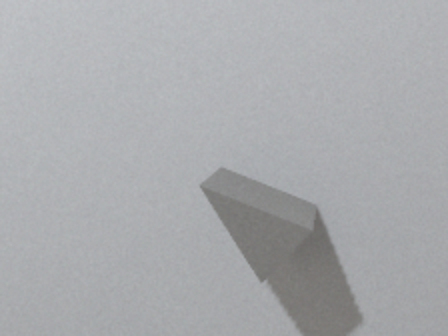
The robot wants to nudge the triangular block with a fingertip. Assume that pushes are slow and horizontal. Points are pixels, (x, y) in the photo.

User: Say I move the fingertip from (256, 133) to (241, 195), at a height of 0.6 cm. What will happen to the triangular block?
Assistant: It slides, and turns counterclockwise by about 30° (seen from above).
